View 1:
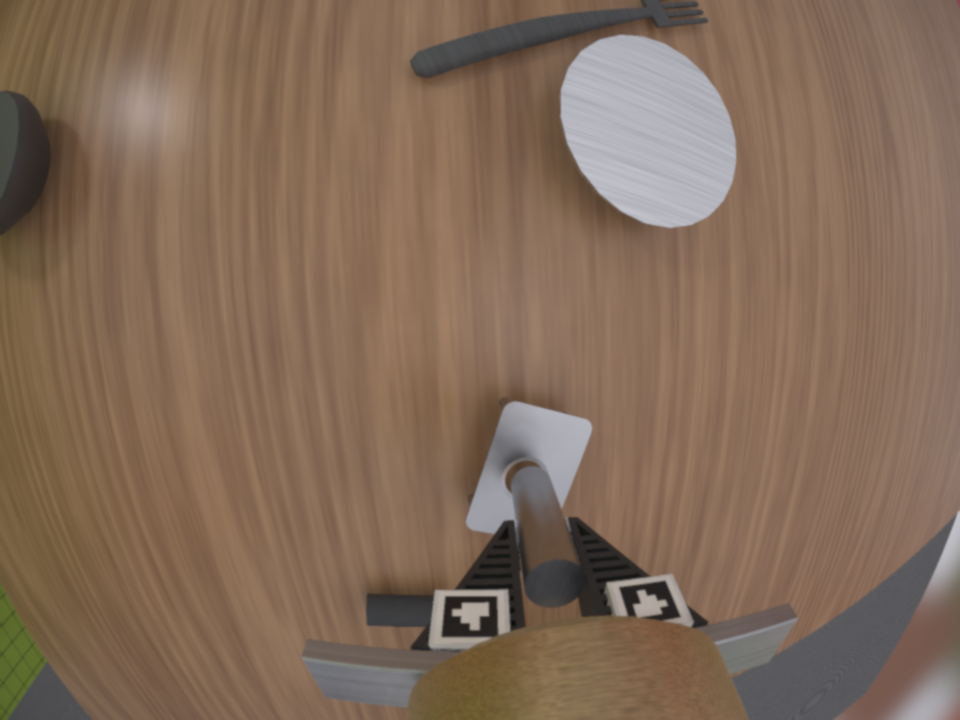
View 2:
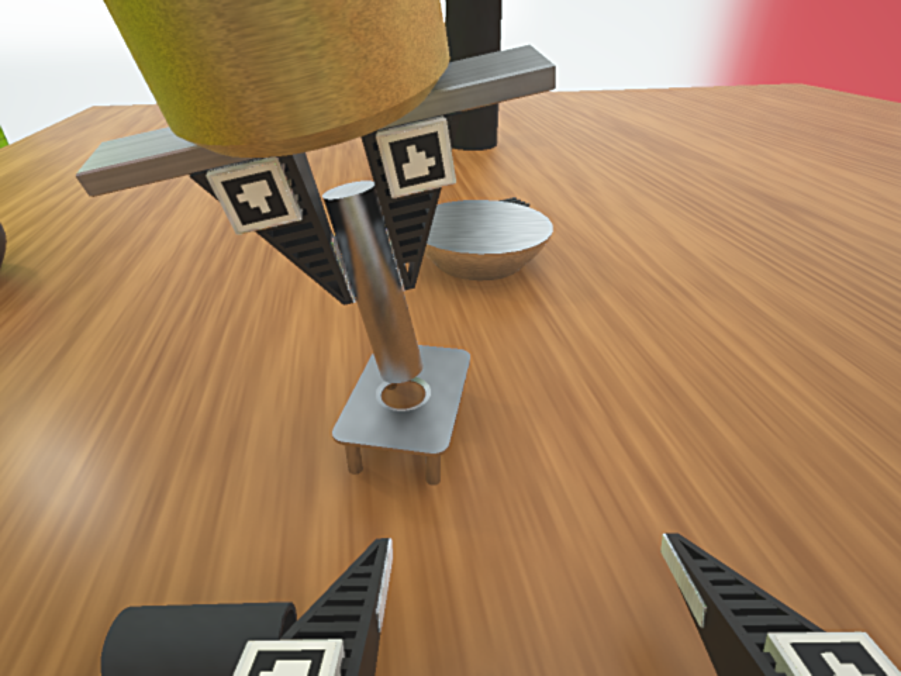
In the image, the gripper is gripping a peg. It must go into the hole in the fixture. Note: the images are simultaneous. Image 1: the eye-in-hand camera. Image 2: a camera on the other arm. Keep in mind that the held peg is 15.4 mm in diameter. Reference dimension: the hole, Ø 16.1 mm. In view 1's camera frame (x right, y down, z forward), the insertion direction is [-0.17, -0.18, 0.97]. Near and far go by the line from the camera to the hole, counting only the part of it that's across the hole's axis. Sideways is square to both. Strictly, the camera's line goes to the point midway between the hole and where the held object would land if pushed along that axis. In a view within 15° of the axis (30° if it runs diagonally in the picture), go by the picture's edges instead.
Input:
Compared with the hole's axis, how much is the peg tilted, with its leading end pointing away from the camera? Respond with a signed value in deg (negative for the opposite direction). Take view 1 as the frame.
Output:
8
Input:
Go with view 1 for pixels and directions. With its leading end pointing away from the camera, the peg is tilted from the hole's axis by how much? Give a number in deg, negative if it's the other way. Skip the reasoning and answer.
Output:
8
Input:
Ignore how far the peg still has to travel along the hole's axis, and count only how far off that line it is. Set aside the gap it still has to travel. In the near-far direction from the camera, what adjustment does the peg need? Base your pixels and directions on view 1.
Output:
Move it farther from the camera.
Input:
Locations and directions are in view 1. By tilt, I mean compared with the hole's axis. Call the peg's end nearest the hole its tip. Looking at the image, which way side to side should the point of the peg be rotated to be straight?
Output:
Left
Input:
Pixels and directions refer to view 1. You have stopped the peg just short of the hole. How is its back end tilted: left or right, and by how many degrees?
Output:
Left, 7°
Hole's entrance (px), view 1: [525, 479]
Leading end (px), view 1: [531, 485]
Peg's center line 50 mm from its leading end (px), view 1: [548, 555]
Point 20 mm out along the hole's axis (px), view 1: [539, 503]
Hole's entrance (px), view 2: [403, 392]
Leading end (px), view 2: [401, 369]
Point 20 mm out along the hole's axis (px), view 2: [400, 346]
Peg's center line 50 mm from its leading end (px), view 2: [362, 235]
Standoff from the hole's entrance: 9 mm
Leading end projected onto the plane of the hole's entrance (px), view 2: [403, 389]
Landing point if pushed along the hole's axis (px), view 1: [525, 475]
